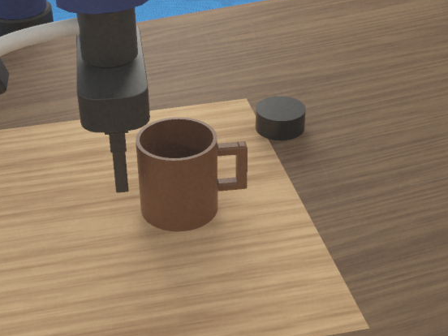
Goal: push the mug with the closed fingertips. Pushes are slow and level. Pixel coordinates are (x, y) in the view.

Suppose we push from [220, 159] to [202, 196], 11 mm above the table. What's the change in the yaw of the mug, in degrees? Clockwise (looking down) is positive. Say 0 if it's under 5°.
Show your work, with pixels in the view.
In the view, it goes mostly down.
The center of mass is at [184, 178]. Projected to the push's height, it's at [185, 197].
The push's line passes right of the center of mass.
Pushing down, right of the center of mass, turns it clockwise.
Answer: 36
